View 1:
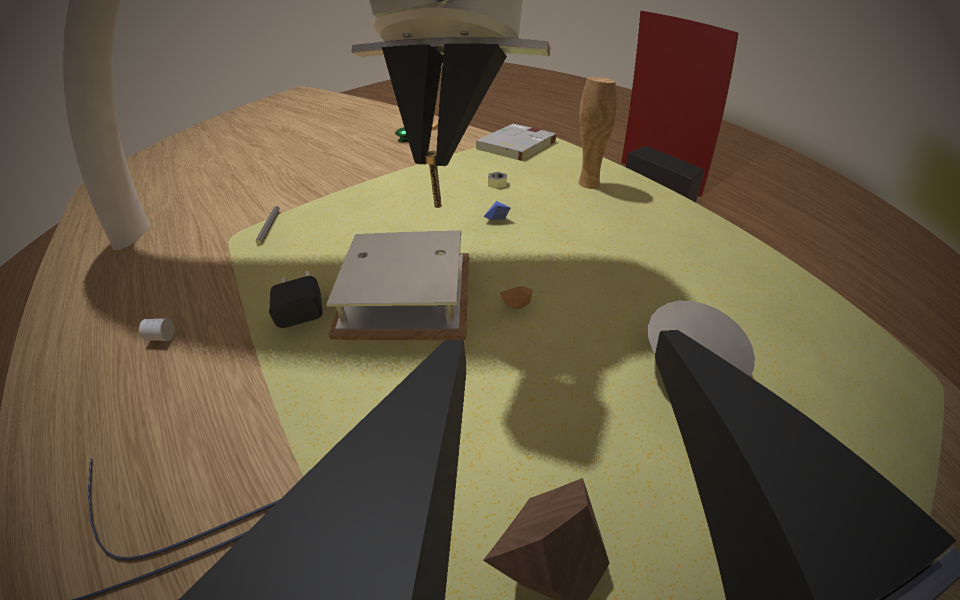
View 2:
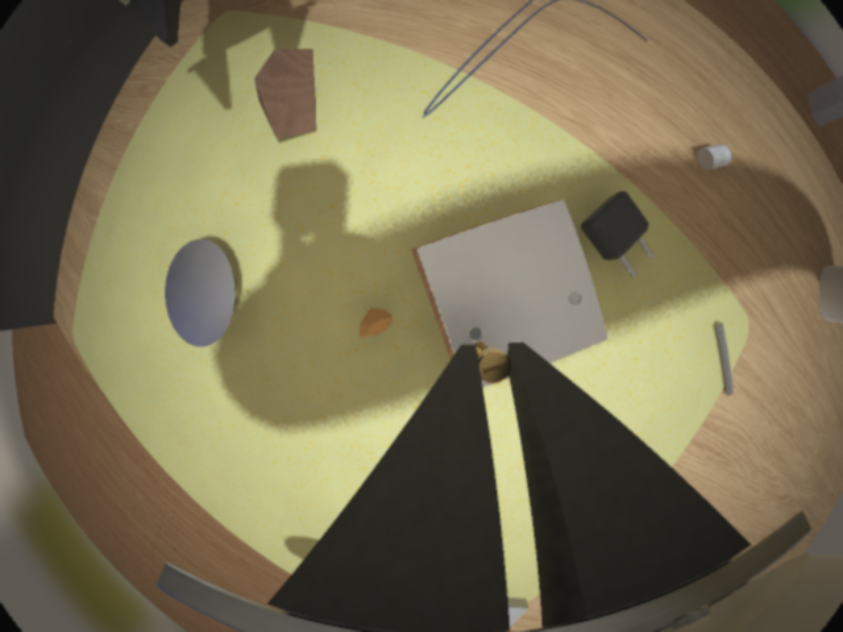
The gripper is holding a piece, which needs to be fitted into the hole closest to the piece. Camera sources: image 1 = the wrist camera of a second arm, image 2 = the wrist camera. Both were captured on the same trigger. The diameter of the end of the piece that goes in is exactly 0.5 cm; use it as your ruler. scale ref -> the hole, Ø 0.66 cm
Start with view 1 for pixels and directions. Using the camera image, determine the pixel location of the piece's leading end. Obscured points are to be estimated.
(438, 206)

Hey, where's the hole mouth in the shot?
(440, 252)

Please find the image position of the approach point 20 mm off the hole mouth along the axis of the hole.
(438, 228)

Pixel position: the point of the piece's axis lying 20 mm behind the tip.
(434, 178)

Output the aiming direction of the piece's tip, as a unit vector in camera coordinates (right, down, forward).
[0.05, 0.71, 0.70]

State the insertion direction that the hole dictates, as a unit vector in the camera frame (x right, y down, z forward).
[0.02, 0.73, 0.68]

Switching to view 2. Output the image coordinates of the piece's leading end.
(479, 347)

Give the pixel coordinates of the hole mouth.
(475, 333)

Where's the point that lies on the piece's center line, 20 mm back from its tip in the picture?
(486, 356)

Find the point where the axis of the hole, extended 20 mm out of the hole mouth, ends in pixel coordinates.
(479, 340)

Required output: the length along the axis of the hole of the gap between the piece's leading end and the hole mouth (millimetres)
36.7

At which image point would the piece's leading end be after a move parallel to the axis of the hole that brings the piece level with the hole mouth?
(472, 334)

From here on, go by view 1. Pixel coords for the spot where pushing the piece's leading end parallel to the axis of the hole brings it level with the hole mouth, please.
(442, 253)

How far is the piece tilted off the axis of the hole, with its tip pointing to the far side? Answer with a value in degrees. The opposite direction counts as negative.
1

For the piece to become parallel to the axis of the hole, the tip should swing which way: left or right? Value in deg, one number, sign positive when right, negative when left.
-2

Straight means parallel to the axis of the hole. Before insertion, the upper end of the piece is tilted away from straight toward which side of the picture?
Left

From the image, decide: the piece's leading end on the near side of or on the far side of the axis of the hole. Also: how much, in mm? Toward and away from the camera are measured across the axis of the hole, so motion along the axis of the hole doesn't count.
0.6 mm to the near side
